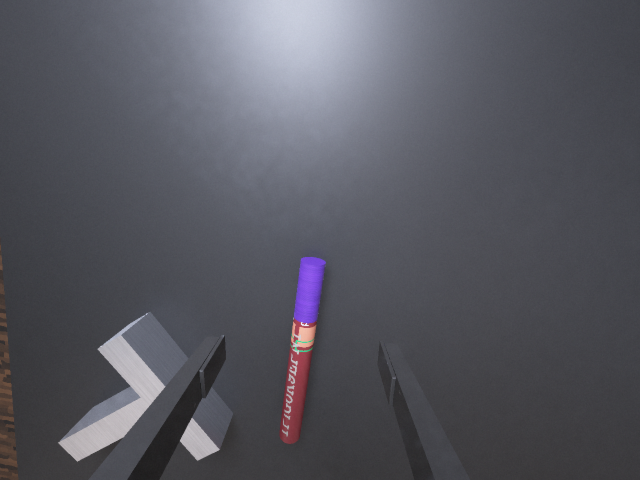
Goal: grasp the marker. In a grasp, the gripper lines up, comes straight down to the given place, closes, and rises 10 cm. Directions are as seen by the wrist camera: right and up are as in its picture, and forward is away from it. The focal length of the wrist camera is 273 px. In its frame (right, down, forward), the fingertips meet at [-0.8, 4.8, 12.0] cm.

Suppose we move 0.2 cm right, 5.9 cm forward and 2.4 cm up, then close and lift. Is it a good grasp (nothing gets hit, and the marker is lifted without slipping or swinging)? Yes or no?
Yes

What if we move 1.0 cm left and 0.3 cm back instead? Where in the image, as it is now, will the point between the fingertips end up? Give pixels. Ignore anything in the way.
[278, 353]
